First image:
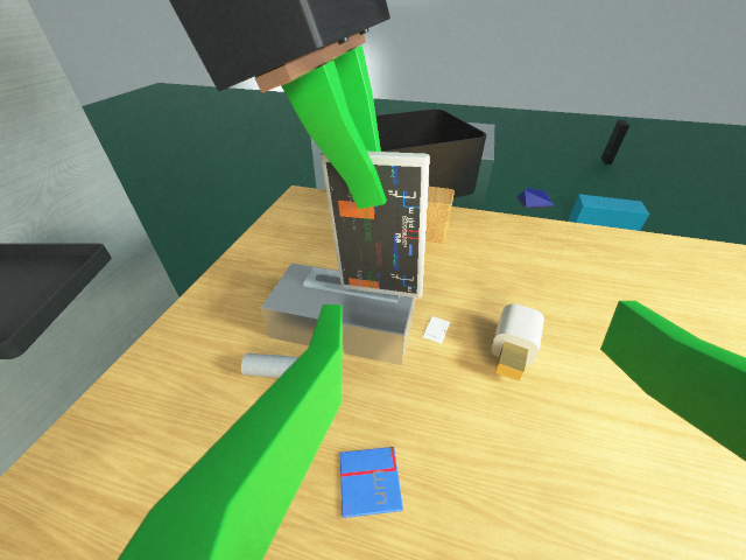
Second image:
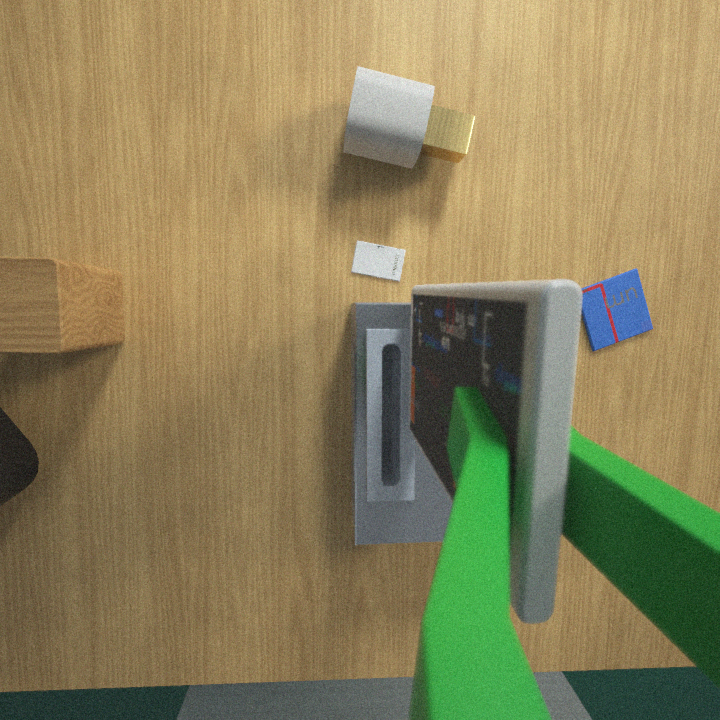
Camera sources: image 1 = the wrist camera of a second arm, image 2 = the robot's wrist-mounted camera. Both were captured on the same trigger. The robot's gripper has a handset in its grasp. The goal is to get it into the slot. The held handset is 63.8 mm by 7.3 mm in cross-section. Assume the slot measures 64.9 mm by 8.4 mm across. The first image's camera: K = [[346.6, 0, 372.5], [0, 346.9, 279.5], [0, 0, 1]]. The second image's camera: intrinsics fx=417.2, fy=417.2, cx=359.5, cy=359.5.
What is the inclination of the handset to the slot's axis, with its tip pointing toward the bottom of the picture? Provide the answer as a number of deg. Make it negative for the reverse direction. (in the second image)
-3
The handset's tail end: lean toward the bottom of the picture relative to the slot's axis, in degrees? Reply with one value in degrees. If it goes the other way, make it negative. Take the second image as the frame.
3
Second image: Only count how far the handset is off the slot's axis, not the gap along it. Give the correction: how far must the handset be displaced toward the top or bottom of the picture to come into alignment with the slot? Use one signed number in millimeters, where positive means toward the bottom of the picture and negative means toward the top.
+25.9 mm
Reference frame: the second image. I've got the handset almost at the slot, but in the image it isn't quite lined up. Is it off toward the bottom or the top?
top
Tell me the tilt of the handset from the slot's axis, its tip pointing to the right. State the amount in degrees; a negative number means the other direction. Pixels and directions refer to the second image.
-1
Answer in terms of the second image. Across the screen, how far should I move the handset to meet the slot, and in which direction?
10.2 mm to the left
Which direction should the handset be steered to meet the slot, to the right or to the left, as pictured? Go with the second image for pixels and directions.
It should be steered to the left.
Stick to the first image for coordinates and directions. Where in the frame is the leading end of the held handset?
[380, 290]
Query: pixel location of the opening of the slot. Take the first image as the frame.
[352, 282]
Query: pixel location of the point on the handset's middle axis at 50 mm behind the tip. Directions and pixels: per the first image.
[377, 236]
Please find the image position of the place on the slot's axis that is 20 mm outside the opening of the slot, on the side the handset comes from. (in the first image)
[351, 263]
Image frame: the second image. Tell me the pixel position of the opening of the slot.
[391, 417]
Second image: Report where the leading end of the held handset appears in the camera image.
[417, 361]
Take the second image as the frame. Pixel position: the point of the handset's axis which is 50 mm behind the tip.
[452, 388]
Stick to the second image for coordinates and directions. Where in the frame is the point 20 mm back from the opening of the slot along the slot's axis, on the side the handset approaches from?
[398, 429]
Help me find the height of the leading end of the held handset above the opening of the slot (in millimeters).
6.5 mm
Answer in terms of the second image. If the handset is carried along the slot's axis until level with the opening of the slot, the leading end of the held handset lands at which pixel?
[414, 359]
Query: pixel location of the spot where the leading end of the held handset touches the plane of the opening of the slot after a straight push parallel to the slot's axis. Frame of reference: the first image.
[380, 296]
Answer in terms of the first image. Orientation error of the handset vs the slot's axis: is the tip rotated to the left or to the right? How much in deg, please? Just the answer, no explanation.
right, 3°
